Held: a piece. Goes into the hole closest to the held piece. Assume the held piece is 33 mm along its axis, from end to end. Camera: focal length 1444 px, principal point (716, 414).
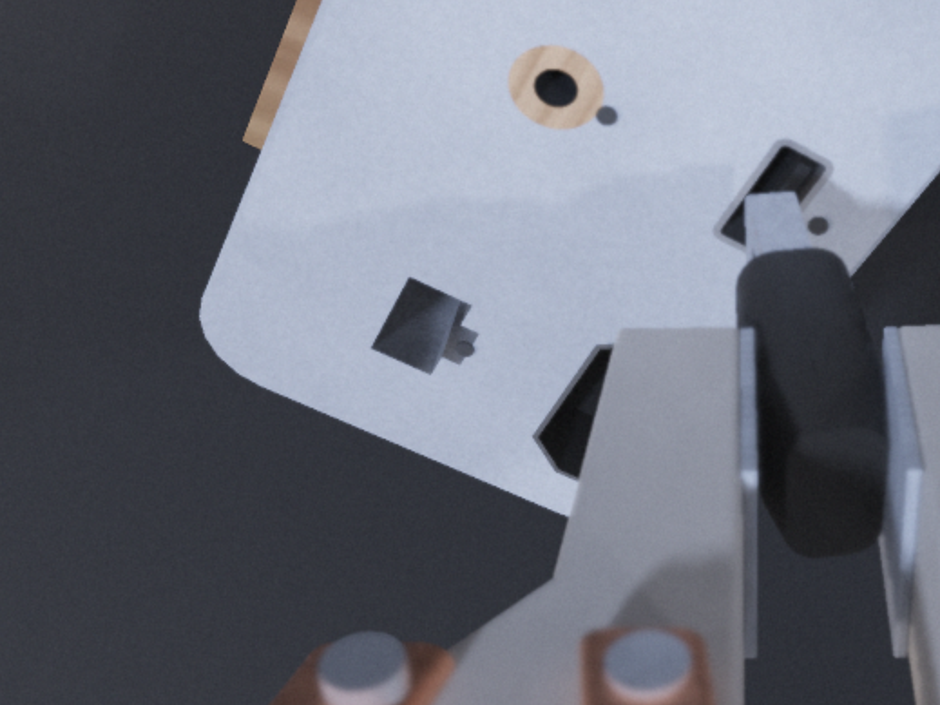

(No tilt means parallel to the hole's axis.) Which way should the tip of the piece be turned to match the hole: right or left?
Right

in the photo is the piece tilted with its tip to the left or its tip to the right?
left

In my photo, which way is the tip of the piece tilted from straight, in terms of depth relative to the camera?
Away from the camera

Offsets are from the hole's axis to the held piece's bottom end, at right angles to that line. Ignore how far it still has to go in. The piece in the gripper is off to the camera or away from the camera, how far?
To the camera, 1.6 mm.

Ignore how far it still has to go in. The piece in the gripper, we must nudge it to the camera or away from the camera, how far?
Away from the camera, 1.6 mm.

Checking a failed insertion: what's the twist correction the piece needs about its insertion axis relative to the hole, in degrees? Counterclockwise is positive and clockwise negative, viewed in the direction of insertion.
-31°

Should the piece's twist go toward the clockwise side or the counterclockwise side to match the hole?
clockwise

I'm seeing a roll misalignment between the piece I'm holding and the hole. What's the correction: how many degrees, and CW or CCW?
31° CW
